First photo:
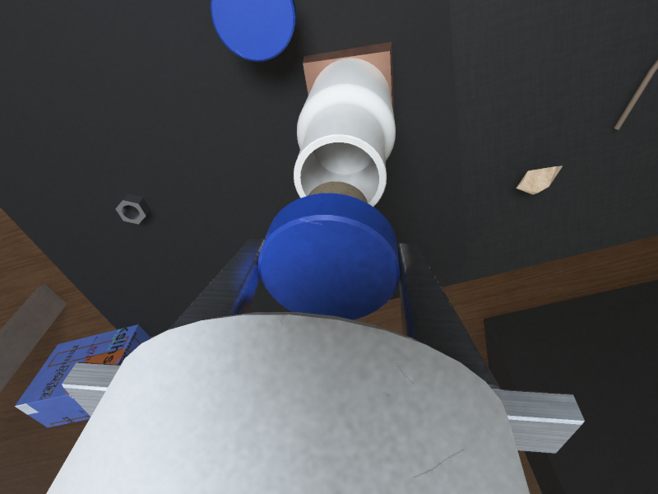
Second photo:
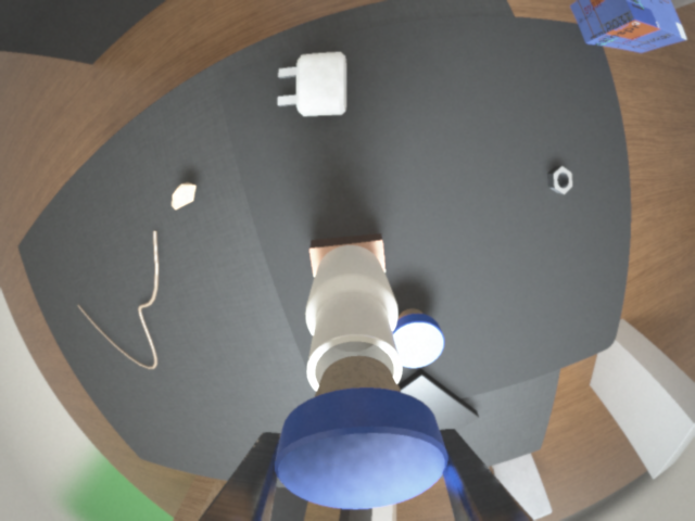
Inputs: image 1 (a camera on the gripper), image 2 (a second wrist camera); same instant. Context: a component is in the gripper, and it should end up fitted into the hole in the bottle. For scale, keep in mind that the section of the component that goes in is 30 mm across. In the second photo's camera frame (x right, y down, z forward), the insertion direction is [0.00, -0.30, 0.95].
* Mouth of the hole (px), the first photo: [339, 180]
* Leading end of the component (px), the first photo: [336, 210]
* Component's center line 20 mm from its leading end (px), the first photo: [332, 242]
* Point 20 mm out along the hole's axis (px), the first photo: [335, 207]
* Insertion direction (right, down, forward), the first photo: [0.09, -0.61, 0.79]
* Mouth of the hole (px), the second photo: [354, 374]
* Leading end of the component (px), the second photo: [357, 383]
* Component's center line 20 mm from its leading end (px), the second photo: [359, 429]
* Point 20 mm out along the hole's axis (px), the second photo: [356, 412]
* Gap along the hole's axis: 12.3 mm
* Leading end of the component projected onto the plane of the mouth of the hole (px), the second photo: [355, 361]
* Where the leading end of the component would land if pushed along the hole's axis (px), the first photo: [338, 193]
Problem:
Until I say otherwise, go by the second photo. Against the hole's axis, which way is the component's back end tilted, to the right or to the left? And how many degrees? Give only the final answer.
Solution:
0°
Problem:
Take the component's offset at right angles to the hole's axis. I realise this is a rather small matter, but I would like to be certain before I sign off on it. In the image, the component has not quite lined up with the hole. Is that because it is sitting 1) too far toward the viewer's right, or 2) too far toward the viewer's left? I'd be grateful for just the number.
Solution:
1
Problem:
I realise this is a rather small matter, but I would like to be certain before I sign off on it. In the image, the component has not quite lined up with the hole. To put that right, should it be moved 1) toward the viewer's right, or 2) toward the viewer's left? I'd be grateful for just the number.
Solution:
2
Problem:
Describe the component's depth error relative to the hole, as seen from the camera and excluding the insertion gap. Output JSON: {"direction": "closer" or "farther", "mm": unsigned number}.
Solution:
{"direction": "closer", "mm": 6.0}
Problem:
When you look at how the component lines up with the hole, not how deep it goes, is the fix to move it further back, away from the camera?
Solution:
Yes
